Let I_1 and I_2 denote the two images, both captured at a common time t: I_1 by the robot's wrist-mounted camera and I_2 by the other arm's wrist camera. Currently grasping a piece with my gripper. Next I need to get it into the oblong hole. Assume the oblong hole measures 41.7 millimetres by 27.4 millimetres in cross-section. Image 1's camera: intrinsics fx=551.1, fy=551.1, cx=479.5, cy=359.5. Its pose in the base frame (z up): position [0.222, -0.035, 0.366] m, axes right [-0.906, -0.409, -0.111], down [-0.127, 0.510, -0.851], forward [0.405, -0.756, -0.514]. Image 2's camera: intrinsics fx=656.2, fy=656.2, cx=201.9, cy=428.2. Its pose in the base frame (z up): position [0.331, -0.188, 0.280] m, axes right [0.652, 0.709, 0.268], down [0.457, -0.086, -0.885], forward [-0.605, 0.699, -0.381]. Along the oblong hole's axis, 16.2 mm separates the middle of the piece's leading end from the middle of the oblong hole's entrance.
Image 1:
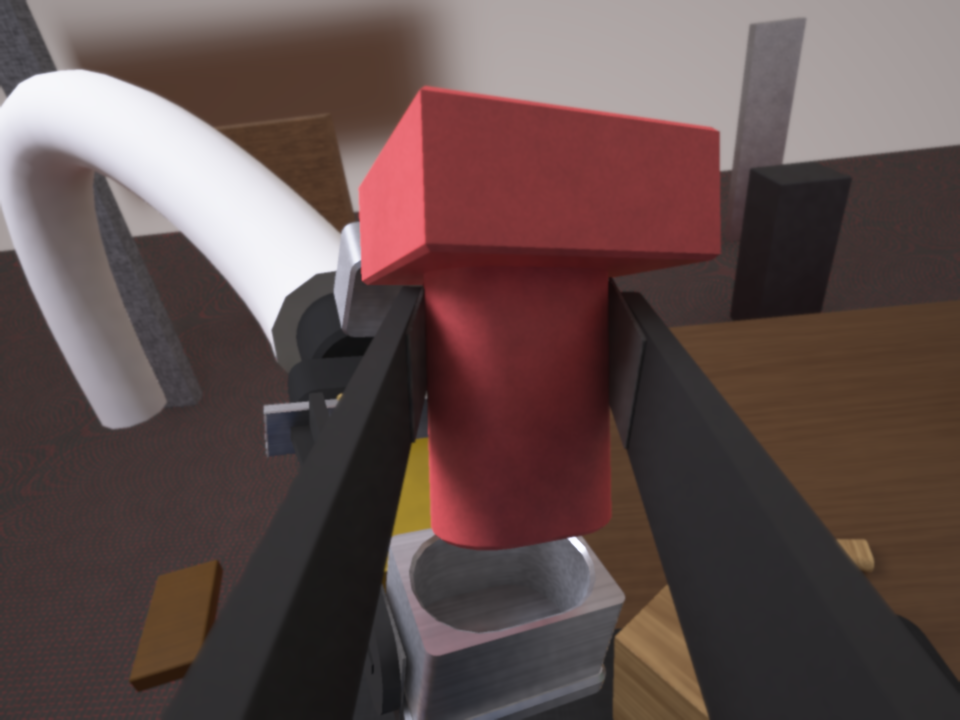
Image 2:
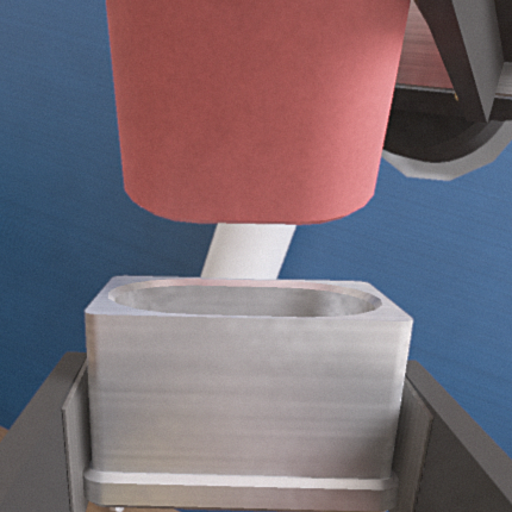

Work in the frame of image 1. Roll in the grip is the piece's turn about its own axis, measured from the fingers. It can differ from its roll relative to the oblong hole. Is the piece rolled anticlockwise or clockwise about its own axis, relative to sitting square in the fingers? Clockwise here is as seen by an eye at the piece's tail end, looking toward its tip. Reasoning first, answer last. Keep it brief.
Across its tip, its midline runs from [441, 537] to [595, 512]
Square in the fingers, that would run from [437, 525] to [608, 522]
So it's rolled about 23° anticlockwise
Answer: Anticlockwise
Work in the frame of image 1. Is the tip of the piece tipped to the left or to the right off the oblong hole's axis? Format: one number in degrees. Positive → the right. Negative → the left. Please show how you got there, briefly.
Tip at [522, 524]
50 mm back along its center line: [517, 284]
If it were straight, that would be at [569, 300]
The difference has a component of 58.3 px to the left
At about 5.35 px/mm, that's 58.3 / 5.35 = 10.9 mm
Its tail end leans asin(10.9 / 50) = 13° that way, so its tip points to the right
Answer: +13
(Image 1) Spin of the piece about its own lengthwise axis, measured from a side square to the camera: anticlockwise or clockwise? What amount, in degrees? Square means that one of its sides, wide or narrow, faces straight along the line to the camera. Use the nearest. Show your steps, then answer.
Across its tip, its midline runs from [441, 537] to [595, 512]
Square to the camera, that would run from [438, 524] to [609, 524]
So it's rolled about 25° anticlockwise
Answer: 25 deg anticlockwise
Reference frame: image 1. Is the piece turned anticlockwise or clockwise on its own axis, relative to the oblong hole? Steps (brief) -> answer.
Across its tip, its midline runs from [441, 537] to [595, 512]
Matched to the oblong hole, that would run from [442, 538] to [593, 511]
So it's rolled about 2° clockwise
Answer: Clockwise
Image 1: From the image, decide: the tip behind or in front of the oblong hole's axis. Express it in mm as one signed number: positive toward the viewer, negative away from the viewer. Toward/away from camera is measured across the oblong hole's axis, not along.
+2.9
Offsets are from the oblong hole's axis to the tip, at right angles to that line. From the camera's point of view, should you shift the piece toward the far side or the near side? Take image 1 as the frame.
The far side
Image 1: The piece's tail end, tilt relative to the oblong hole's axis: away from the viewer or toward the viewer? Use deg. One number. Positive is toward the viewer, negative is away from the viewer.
-22
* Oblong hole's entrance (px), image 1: [504, 567]
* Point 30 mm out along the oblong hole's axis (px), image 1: [525, 461]
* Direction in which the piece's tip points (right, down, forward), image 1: [0.03, 1.00, 0.05]
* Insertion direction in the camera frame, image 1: [-0.12, 0.89, 0.44]
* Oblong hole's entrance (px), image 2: [244, 295]
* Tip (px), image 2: [247, 187]
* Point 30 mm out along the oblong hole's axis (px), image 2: [253, 86]
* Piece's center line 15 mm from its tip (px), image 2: [252, 85]
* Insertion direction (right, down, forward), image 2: [-0.02, 0.92, 0.38]
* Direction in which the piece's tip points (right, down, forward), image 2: [0.01, 0.68, 0.74]
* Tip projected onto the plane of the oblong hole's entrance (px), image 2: [243, 291]
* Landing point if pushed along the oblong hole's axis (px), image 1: [511, 579]
